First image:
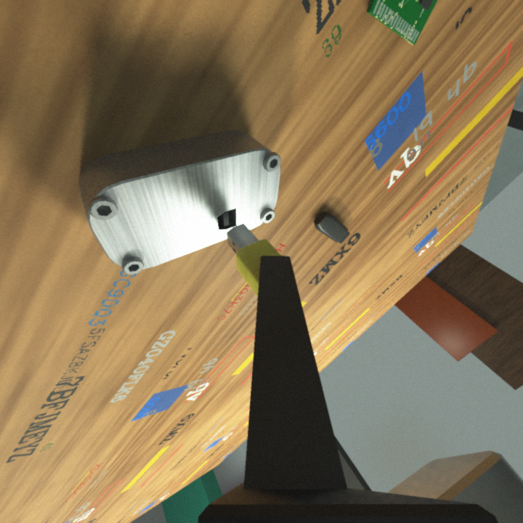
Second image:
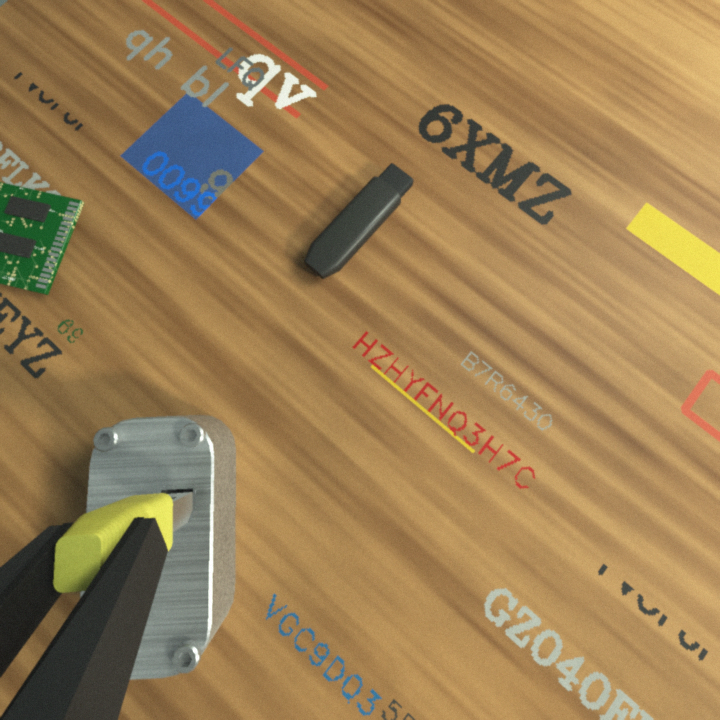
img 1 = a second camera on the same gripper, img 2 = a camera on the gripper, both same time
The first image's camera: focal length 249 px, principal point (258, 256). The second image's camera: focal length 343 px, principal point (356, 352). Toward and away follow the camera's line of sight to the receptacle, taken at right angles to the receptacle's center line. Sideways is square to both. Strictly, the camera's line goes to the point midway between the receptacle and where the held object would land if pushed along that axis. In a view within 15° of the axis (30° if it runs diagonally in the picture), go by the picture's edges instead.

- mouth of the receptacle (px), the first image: (227, 220)
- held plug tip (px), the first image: (235, 234)
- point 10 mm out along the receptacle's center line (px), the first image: (240, 235)
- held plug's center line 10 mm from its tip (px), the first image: (248, 250)
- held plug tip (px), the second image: (177, 507)
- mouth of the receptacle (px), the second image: (176, 504)
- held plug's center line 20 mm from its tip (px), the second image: (124, 537)
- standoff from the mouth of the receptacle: 5.4 mm
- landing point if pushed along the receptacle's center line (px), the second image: (187, 502)
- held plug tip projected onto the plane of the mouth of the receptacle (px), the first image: (228, 225)

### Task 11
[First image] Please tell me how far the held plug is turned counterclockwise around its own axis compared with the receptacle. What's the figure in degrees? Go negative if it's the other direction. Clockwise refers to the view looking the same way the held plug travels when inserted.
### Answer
1.6

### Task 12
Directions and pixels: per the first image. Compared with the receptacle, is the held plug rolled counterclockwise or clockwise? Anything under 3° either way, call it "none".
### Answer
none

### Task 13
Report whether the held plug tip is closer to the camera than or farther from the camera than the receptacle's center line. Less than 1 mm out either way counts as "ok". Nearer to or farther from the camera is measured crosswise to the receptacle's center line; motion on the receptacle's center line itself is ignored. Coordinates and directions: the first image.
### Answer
farther

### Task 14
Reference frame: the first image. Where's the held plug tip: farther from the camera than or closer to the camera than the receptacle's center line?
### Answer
farther

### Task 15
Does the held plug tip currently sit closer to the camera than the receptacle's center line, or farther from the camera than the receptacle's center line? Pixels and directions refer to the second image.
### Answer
closer

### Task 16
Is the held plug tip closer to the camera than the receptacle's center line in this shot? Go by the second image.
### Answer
yes

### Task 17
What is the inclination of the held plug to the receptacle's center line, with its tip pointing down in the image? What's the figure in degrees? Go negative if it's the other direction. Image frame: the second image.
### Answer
0.0

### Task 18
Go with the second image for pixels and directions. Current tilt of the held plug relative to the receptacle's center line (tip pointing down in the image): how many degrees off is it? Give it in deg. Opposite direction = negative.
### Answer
0.0
